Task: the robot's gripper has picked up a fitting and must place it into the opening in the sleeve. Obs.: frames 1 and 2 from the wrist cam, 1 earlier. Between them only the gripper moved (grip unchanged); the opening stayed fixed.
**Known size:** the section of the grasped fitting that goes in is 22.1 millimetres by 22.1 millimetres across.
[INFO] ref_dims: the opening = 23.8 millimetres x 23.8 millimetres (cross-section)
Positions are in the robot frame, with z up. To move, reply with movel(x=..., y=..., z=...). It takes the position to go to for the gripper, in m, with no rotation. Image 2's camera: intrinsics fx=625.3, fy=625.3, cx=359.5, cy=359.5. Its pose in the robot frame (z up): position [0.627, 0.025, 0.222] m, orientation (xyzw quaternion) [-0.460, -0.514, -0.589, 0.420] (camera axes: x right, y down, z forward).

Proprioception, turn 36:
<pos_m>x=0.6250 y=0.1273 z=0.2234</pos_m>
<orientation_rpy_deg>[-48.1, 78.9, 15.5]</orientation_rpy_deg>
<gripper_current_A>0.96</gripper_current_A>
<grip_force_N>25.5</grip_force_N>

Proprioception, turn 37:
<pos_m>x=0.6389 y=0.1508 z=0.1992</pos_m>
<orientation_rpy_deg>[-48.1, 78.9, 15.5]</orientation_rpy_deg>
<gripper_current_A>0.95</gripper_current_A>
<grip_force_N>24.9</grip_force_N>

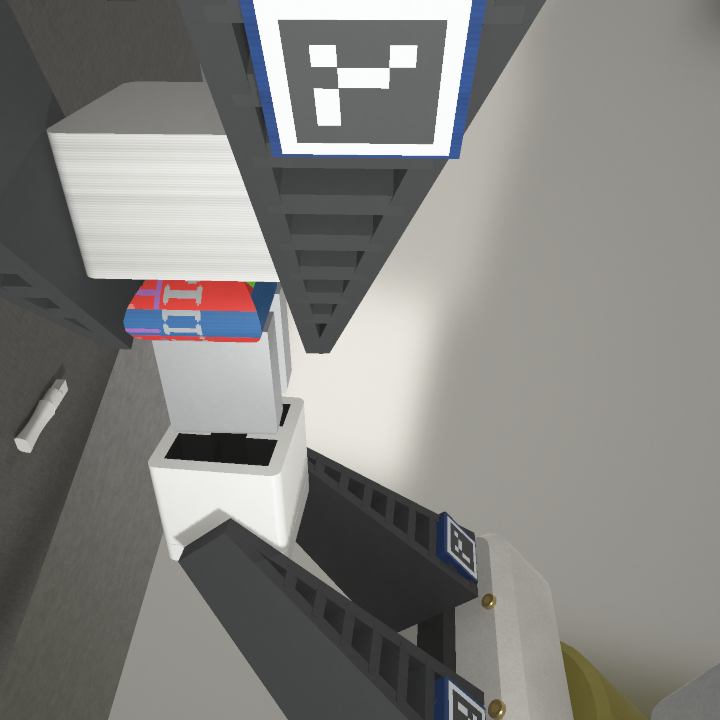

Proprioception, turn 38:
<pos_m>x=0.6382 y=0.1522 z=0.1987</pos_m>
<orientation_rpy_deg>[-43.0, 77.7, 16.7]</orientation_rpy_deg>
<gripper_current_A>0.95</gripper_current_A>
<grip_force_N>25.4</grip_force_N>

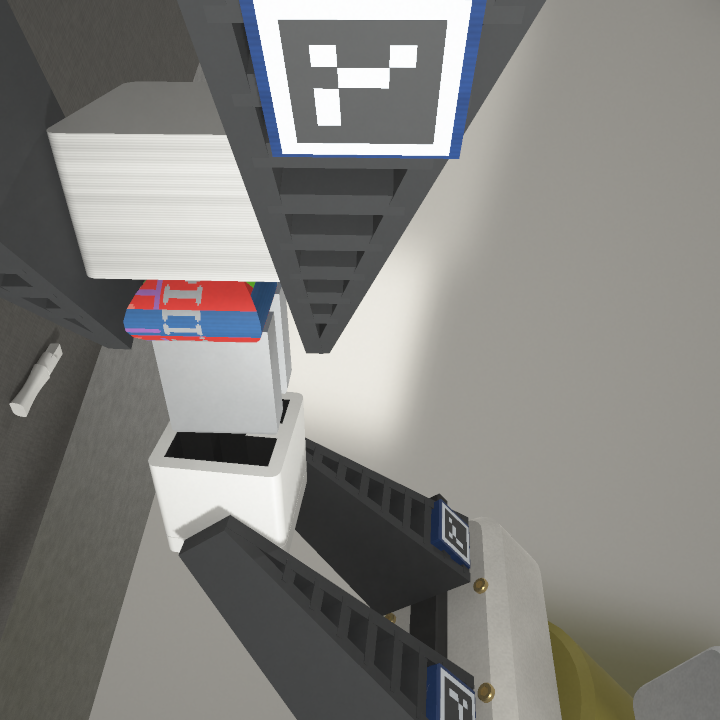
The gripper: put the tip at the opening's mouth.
movel(x=0.6463, y=0.1607, z=0.1975)

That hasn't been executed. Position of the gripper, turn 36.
x=0.6250 y=0.1273 z=0.2234

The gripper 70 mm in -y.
movel(x=0.6382, y=0.0822, z=0.1987)
